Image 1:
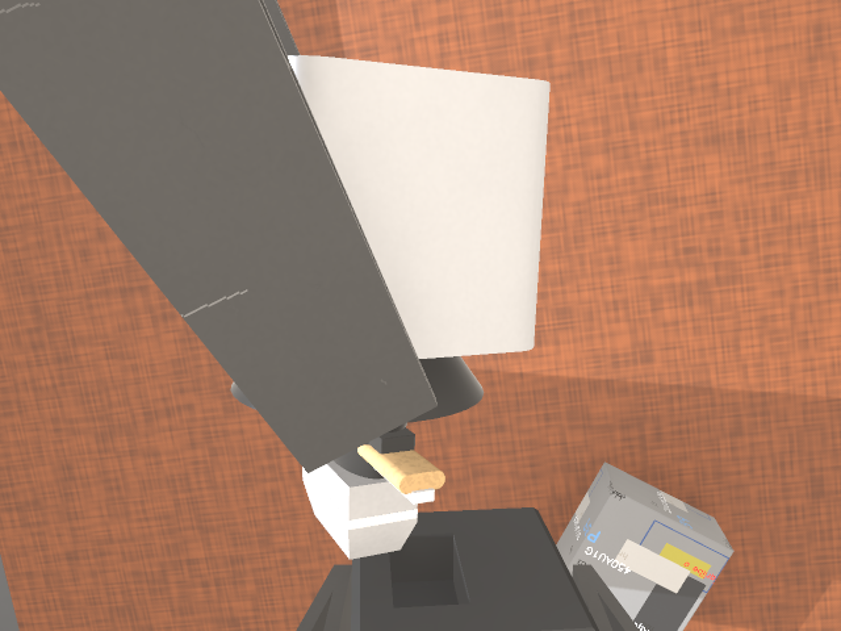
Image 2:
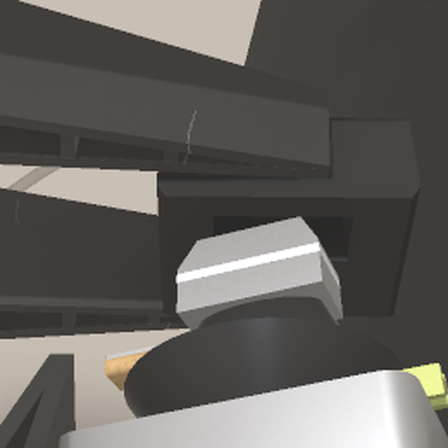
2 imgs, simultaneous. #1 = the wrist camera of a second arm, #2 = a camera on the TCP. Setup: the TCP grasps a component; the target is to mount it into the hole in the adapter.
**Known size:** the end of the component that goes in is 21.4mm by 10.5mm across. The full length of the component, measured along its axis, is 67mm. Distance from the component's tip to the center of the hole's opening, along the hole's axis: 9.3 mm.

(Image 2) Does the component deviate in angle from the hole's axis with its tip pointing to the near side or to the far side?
Near side

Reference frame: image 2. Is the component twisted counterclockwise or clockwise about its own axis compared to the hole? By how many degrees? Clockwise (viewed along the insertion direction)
Counterclockwise, 21.0°

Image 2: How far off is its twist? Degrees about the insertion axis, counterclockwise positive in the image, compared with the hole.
+21.0

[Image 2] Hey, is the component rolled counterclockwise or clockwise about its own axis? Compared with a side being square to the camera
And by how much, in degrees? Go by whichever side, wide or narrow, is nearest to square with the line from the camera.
Counterclockwise, 17.4°

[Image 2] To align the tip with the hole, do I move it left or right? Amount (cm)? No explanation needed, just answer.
Right, 0.40 cm

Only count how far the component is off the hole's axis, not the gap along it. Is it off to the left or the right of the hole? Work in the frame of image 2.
left

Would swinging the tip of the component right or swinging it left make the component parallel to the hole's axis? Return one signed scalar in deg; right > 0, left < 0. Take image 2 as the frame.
1.3

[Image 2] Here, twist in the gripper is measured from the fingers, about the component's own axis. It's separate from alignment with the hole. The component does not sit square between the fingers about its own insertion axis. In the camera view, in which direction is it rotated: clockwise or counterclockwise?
Counterclockwise

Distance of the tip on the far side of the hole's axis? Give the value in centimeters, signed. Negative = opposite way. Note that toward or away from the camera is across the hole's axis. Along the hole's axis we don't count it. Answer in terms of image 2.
-1.16

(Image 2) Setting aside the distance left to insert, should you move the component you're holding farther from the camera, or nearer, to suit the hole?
Farther

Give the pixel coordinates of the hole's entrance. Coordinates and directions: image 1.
(425, 567)

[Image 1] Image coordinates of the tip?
(355, 531)

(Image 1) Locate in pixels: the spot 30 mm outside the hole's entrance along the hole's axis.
(424, 392)

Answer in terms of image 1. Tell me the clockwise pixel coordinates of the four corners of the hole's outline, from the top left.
(387, 536), (453, 533), (470, 603), (393, 608)

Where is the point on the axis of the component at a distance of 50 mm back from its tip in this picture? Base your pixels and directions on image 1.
(363, 207)

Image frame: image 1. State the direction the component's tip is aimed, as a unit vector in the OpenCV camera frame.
[-0.04, 0.98, 0.17]

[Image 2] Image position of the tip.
(256, 243)

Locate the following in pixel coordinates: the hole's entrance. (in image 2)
(281, 239)

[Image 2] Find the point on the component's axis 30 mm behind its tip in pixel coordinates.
(266, 439)

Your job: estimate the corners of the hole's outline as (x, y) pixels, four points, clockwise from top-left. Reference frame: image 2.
(213, 216), (353, 217), (347, 261), (213, 260)

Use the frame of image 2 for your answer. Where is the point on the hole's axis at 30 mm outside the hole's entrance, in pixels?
(289, 410)

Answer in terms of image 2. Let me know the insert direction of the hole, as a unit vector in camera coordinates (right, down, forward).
[0.00, -0.66, 0.75]

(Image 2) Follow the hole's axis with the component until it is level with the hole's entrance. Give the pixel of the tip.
(255, 194)

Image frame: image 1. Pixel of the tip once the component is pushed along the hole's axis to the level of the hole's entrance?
(356, 586)

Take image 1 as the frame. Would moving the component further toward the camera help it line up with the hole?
No

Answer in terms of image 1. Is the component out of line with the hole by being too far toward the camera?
Yes
